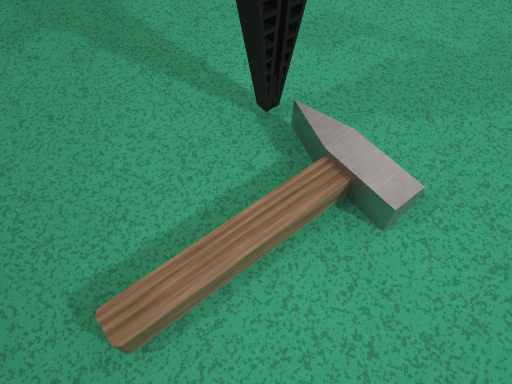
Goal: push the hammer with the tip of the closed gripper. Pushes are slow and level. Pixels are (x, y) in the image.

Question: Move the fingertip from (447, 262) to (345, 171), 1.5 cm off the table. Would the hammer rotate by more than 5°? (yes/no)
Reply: no
